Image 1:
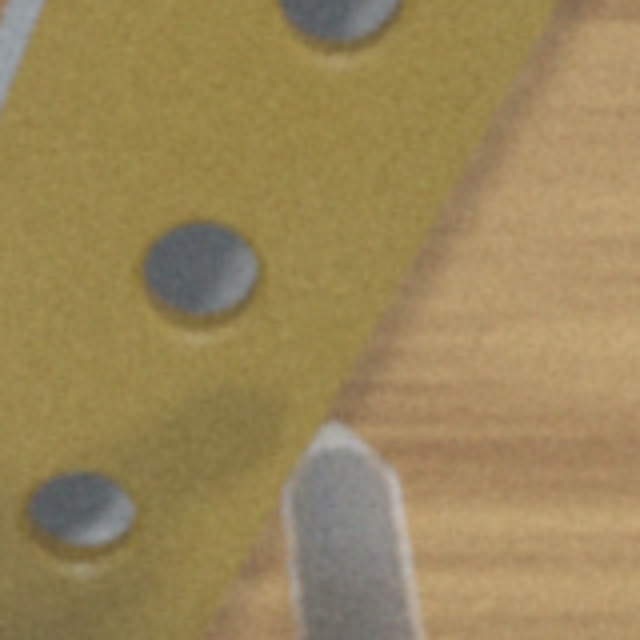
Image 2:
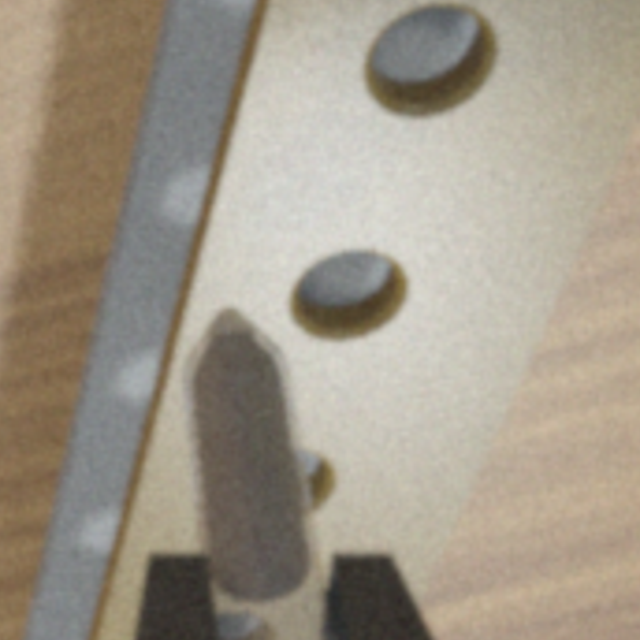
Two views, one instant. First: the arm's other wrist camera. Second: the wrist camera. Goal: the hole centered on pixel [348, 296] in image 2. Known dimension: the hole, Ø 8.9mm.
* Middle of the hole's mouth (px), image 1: (199, 283)
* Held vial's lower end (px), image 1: (332, 434)
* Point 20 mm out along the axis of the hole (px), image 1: (197, 412)
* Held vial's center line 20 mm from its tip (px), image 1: (355, 605)
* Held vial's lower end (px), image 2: (227, 317)
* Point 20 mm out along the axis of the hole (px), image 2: (393, 460)
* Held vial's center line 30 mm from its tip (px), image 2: (260, 570)
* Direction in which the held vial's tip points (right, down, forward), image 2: [0.00, -0.70, 0.72]
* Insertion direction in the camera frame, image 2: [-0.07, -0.76, 0.65]
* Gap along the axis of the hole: 8.0 mm
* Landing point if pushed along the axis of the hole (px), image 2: (214, 254)
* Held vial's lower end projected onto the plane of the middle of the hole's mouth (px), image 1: (328, 383)
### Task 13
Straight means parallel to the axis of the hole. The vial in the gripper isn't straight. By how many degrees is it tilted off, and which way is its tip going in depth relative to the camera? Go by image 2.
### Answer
6°, tip away from the camera
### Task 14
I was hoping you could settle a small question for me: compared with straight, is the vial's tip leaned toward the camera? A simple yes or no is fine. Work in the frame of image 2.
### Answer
No
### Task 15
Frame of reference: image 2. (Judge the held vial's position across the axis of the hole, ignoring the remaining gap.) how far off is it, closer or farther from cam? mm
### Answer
closer, 8.4 mm
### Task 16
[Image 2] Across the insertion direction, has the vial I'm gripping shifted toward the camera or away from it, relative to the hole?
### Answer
It has shifted toward the camera.
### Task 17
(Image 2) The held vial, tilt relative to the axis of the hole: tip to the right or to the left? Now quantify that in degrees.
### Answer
Right, 2 deg
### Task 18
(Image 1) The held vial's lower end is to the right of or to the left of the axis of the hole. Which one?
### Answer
Right
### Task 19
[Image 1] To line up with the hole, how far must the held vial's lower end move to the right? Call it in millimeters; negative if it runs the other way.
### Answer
-9.6
